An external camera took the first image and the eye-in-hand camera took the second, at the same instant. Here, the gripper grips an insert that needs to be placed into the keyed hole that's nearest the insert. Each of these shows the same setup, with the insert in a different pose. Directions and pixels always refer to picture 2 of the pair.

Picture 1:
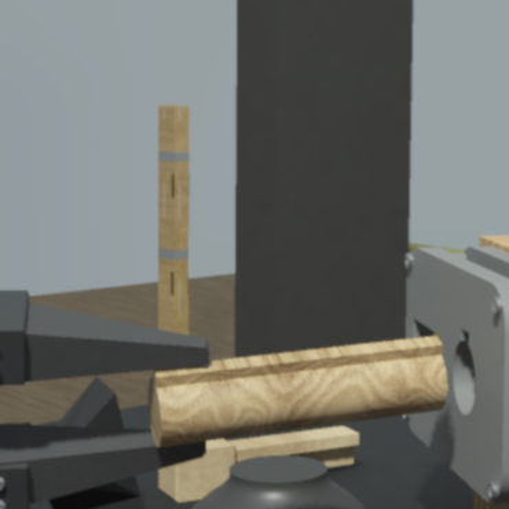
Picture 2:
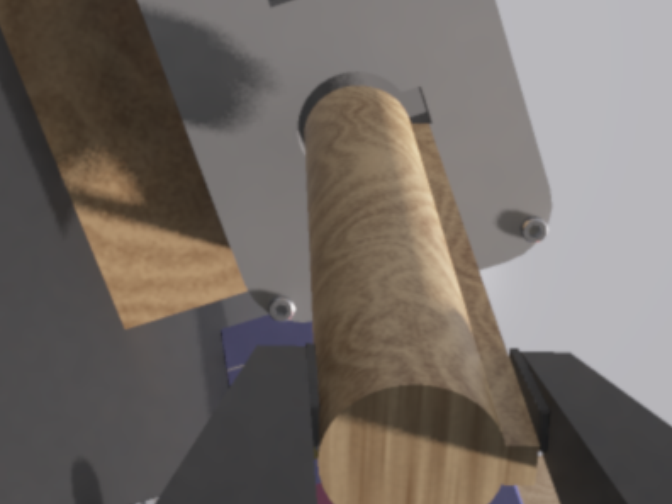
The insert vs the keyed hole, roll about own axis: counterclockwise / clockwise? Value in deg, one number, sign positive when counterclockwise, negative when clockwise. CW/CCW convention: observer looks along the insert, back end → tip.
-19.6

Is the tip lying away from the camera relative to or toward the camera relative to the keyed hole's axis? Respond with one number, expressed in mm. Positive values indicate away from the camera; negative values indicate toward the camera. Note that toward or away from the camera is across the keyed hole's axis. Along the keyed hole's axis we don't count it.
-1.4

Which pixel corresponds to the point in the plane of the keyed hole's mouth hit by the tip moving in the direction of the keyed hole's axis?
(353, 121)

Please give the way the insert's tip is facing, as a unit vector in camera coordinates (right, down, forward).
[0.02, -0.33, 0.94]

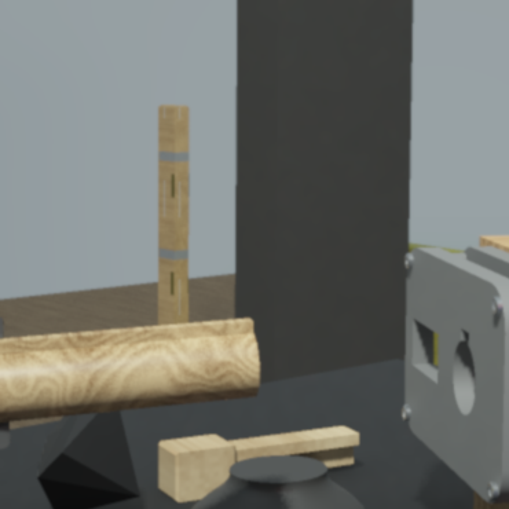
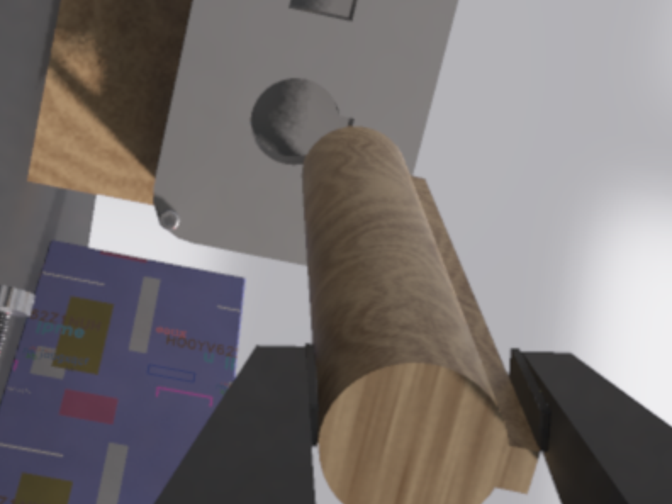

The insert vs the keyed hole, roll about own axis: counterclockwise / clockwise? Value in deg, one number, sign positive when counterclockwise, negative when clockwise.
0.5

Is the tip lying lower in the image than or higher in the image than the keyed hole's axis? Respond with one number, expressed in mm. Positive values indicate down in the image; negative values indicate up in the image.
-6.0

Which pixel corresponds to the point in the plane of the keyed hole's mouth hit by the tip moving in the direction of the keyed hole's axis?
(322, 98)

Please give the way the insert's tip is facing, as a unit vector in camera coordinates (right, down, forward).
[0.02, -0.22, 0.98]

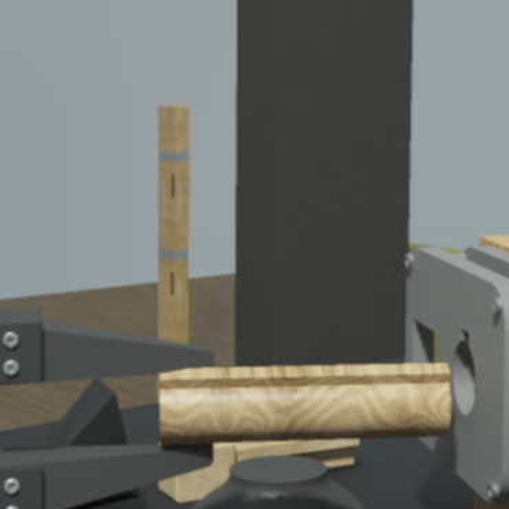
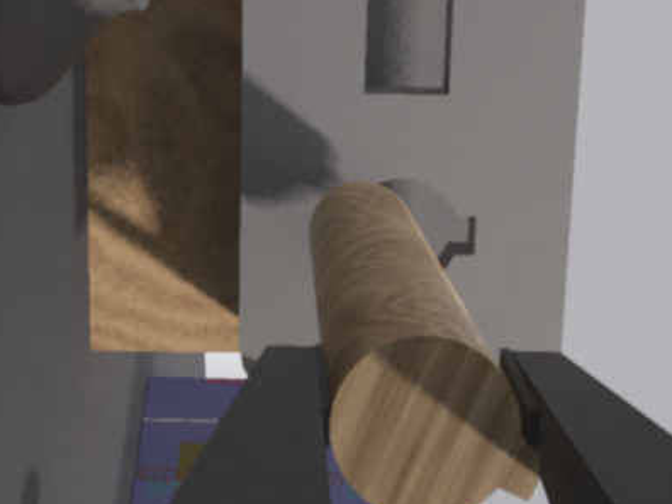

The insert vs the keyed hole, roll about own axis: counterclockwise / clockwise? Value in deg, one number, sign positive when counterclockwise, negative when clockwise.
-23.4

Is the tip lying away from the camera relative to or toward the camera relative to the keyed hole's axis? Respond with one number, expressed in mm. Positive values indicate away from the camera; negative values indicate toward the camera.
-4.5

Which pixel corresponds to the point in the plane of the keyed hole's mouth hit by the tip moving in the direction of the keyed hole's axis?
(358, 223)

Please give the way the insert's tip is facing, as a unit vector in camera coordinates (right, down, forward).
[0.02, -0.06, 1.00]

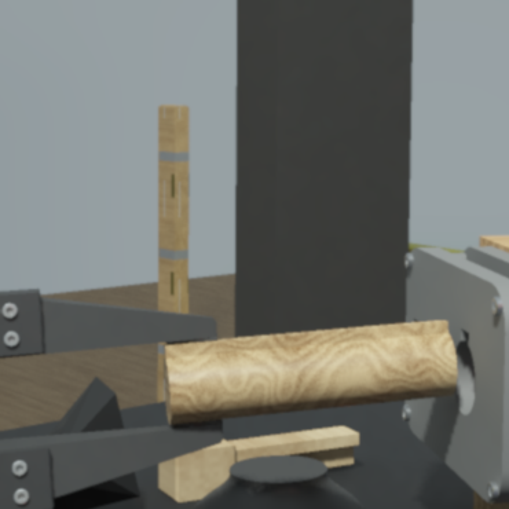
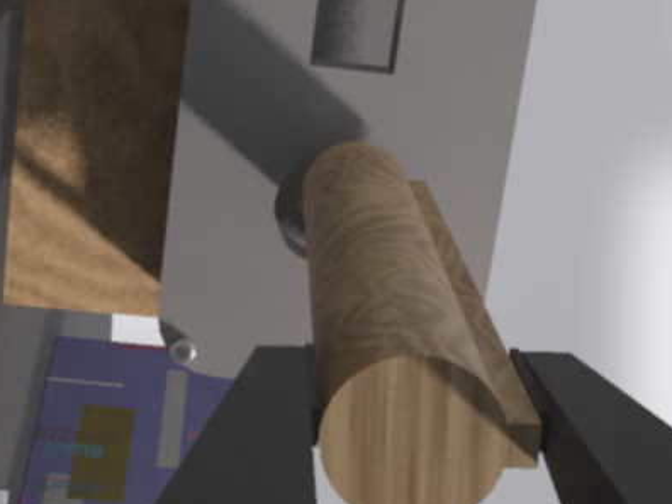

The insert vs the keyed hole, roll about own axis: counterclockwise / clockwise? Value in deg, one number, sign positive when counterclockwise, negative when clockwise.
6.0

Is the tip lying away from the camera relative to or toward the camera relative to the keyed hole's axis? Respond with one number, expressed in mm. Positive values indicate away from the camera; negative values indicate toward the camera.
-3.4

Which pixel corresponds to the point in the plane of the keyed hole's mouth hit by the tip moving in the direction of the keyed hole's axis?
(353, 186)

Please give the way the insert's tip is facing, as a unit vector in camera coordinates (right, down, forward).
[0.02, -0.18, 0.98]

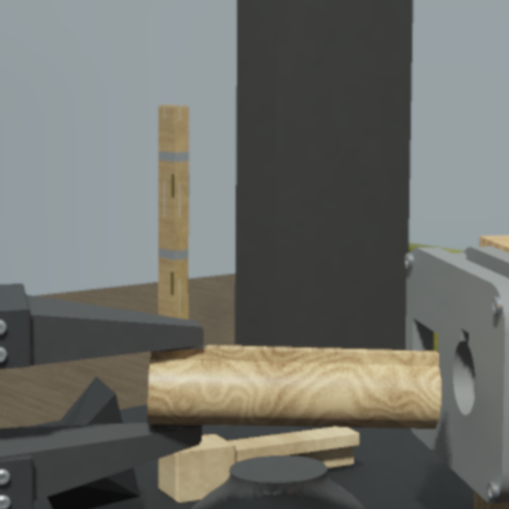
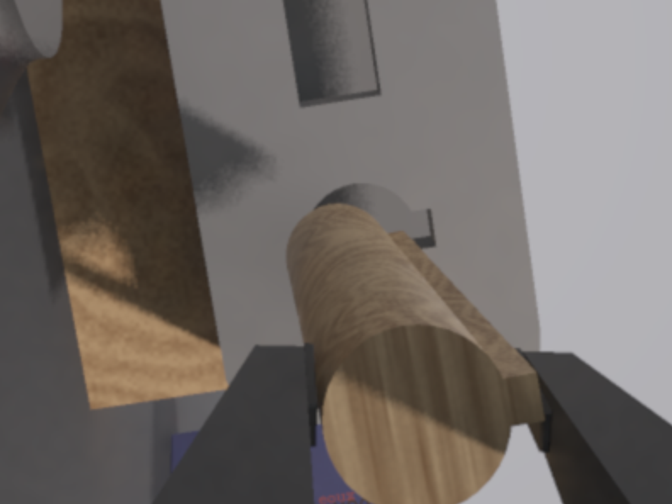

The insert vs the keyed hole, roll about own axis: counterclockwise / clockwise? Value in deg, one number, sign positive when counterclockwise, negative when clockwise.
1.0

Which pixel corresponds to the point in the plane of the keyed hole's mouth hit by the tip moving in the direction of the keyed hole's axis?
(334, 241)

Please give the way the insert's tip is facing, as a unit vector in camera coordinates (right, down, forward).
[-0.02, 0.00, 1.00]
